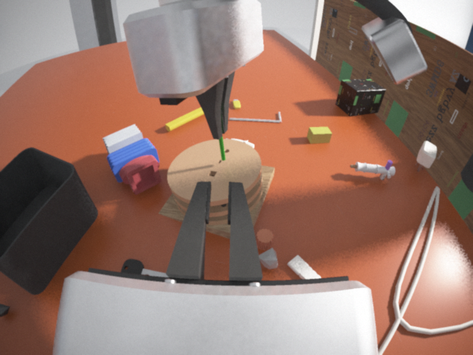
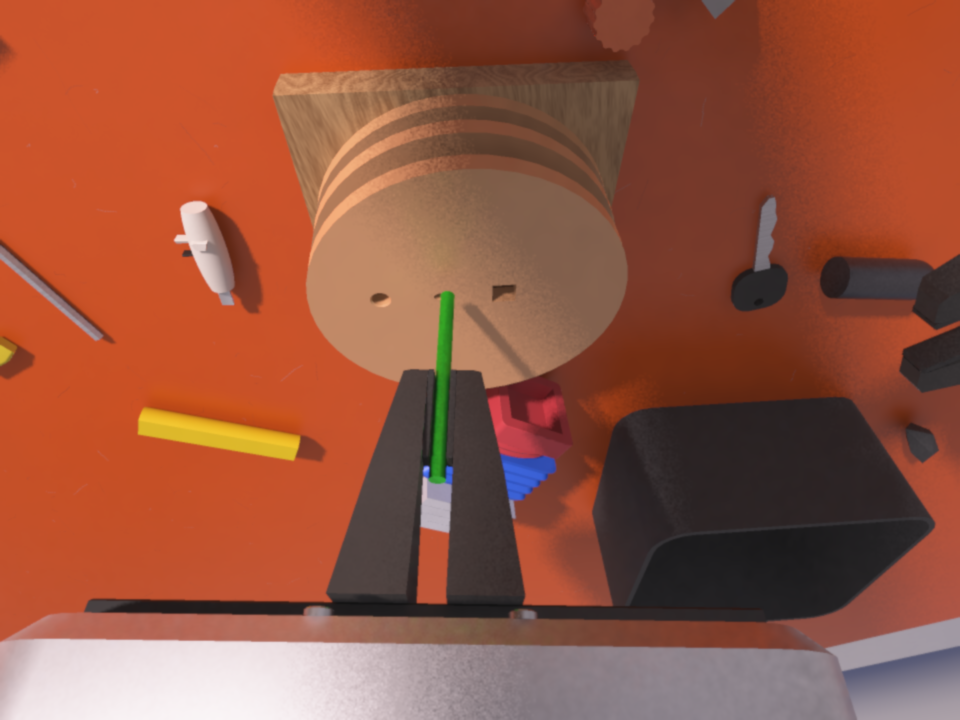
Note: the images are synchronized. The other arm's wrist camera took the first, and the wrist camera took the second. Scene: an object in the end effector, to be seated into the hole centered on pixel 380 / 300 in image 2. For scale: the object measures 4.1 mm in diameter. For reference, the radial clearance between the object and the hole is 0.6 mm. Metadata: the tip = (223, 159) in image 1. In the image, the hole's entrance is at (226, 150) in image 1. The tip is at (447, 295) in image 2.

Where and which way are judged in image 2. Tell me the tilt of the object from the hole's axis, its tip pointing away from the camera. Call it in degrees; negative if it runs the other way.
-1
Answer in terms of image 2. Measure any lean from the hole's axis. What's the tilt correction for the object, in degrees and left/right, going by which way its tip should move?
5° left
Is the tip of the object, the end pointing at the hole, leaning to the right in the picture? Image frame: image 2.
Yes
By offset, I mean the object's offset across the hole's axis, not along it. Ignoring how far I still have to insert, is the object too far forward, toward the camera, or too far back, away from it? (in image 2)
It's too far forward.
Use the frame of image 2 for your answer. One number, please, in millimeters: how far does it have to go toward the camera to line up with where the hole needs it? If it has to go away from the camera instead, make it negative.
-7.8 mm
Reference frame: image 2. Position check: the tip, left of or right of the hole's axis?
Right
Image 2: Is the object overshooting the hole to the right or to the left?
right
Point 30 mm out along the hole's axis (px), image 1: (222, 127)
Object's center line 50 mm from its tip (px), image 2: (438, 451)
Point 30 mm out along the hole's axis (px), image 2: (377, 382)
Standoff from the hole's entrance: 5.1 mm
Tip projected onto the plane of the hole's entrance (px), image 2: (447, 282)
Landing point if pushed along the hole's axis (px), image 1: (224, 163)
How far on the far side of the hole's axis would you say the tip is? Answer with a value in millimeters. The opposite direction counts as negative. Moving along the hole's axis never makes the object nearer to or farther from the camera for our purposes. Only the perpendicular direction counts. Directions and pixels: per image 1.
-20.7
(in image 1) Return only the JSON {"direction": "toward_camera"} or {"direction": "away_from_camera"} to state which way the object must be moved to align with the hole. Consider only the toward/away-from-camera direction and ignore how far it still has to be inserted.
{"direction": "away_from_camera"}
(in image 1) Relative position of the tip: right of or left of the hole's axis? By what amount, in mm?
Left, 4.6 mm
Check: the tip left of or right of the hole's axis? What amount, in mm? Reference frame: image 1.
Left, 4.6 mm
